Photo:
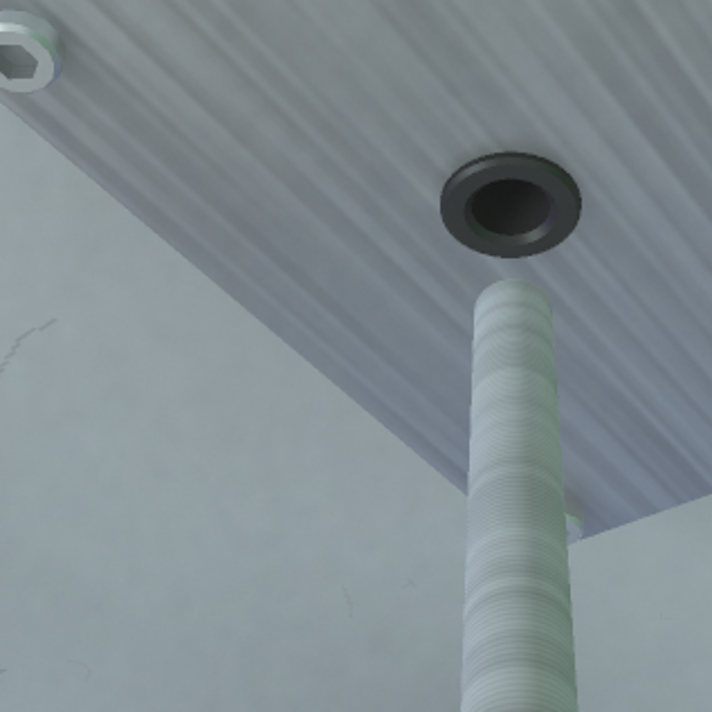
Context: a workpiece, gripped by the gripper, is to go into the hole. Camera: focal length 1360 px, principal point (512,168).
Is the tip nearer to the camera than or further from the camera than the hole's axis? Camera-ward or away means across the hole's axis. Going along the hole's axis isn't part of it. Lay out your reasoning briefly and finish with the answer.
Tip at (513,309), hole at (510,212)
Gap along the axis ≈ 13.8 mm
Pushed straight in, it lands at (512,181)
Its miss has a component of 31.2 px nearer to the camera
Scale that way ≈ 8.73 px/mm
Offset = 31.2 / 8.73 = 3.6 mm
Final answer: nearer
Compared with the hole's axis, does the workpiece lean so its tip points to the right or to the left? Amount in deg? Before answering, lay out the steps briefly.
Tip at (513,309)
30 mm back along its center line: (517,598)
If it were straight, that would be at (516,702)
The difference has a component of 2.0 px to the right
At about 17.88 px/mm, that's 2.0 / 17.88 = 0.1 mm
Its tail end leans asin(0.1 / 30) = 0° that way
Final answer: 0°
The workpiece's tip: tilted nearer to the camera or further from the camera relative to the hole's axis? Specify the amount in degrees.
further, 18°
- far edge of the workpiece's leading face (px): (513,337)
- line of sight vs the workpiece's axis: 31°
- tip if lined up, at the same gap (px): (511,341)
